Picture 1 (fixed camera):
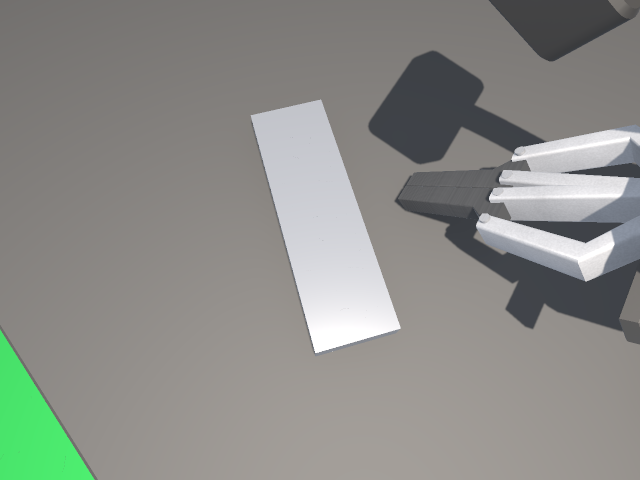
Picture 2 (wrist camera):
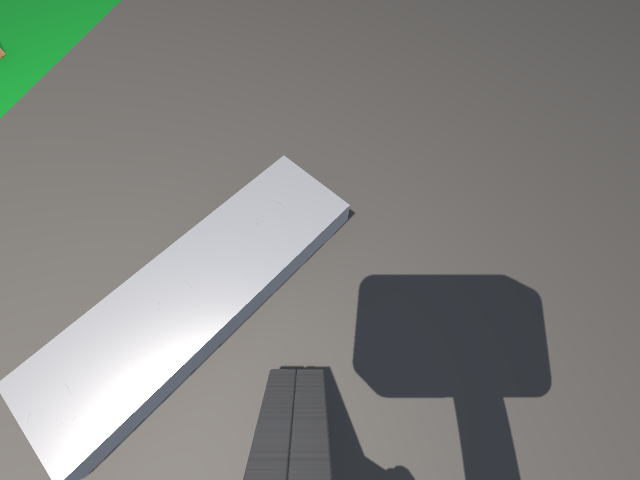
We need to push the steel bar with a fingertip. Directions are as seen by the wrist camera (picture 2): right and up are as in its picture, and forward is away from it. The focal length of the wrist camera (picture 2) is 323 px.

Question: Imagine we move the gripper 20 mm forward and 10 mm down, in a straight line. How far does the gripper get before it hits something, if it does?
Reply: About 3 mm
